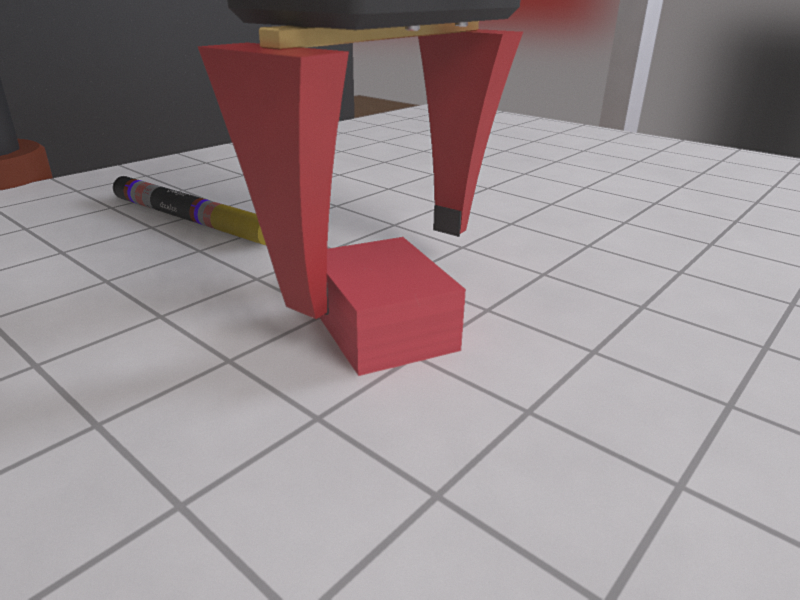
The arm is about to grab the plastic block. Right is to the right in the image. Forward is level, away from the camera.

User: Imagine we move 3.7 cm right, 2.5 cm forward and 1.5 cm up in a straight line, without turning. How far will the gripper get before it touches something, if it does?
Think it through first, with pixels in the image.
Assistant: Path of the gripper's tip: (388, 266) to (464, 217)
Height above the table: 1.8 cm to 3.4 cm
After 0.6 cm, a finger hits the plastic block at (339, 287).
Answer: About 0.6 cm
